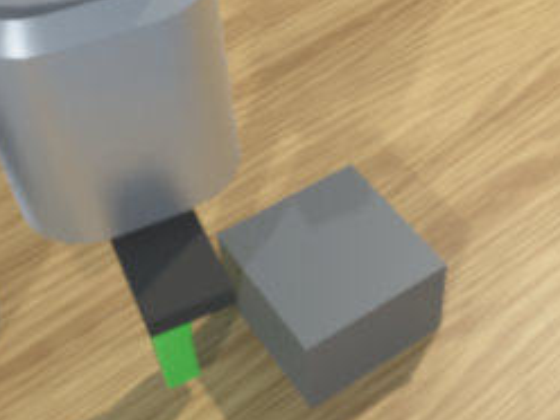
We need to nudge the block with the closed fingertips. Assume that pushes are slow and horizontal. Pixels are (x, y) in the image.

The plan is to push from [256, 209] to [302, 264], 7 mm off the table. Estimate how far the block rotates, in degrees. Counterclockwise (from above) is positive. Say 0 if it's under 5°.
0
